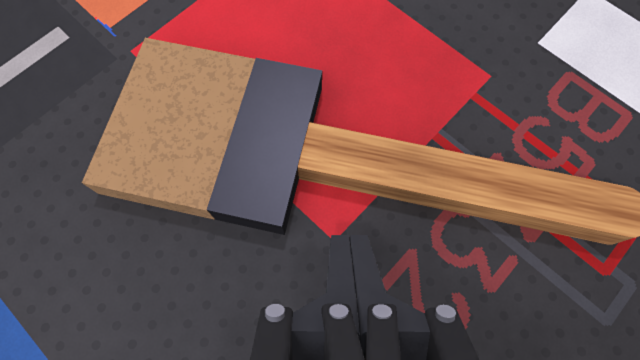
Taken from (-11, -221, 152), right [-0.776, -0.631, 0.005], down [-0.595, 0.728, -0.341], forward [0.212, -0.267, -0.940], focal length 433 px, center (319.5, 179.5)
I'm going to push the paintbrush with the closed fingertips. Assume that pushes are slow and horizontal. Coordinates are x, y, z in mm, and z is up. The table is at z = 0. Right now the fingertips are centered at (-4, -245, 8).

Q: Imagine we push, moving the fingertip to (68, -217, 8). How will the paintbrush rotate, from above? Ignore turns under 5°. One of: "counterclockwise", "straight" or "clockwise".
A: straight

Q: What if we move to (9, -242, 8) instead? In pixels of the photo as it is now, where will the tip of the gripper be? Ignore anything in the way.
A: (311, 245)

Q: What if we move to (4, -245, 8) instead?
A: (328, 247)

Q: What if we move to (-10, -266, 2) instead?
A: (396, 229)
